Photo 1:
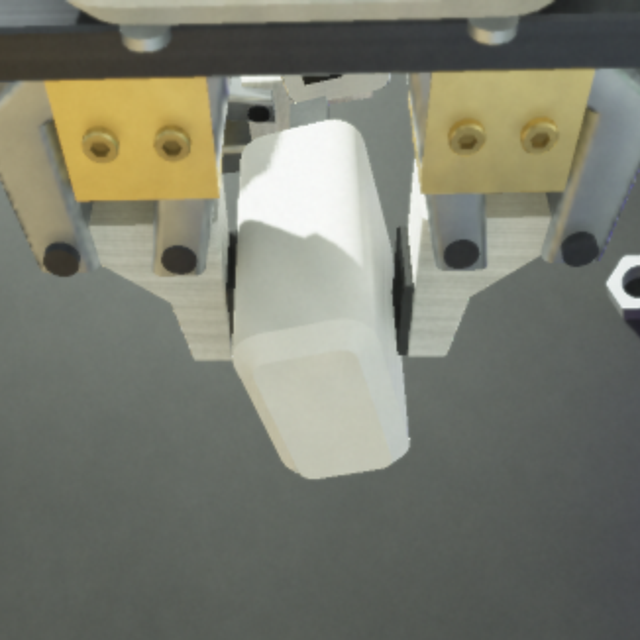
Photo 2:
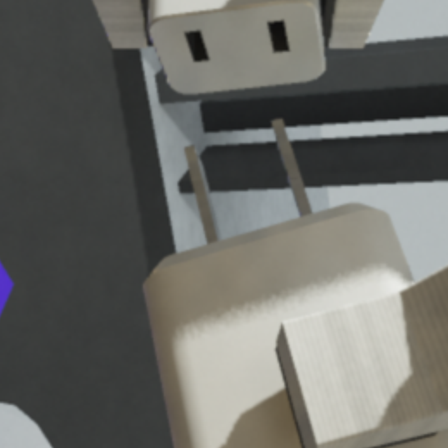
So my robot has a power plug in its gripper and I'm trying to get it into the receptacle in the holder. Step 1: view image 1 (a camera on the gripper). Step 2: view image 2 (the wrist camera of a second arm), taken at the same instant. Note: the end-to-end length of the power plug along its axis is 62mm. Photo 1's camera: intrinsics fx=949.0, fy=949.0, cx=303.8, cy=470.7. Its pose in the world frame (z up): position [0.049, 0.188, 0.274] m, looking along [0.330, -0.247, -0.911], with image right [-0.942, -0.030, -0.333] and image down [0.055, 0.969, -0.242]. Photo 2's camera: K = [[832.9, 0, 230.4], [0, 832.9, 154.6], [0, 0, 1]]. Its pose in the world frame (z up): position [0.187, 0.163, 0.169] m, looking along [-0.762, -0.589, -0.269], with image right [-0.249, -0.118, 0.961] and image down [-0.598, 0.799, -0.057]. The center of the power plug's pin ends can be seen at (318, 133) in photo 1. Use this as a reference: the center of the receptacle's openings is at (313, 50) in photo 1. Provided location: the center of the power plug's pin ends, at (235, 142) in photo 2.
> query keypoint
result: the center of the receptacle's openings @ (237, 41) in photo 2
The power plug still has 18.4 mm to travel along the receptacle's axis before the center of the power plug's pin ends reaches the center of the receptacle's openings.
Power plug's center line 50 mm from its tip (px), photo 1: (324, 352)
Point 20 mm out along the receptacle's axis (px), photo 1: (317, 139)
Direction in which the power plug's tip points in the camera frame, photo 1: [-0.01, -0.82, 0.57]
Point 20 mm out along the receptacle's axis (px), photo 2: (239, 151)
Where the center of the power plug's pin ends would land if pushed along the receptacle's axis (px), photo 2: (234, 42)
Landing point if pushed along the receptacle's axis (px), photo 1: (314, 52)
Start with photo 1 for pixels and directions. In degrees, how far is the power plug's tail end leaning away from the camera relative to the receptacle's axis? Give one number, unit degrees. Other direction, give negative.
-12.9
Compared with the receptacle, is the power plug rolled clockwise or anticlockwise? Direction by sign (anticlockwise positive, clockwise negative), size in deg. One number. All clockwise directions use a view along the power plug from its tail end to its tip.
0.0
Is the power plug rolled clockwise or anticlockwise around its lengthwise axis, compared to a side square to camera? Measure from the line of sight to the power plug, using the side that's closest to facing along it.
Anticlockwise
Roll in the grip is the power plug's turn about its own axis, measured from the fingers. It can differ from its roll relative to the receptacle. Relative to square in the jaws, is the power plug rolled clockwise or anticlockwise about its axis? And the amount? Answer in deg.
Anticlockwise, 14.0°
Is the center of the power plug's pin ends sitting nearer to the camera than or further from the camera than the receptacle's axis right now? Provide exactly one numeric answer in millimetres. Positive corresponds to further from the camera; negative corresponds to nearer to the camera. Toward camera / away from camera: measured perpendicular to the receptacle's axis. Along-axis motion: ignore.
0
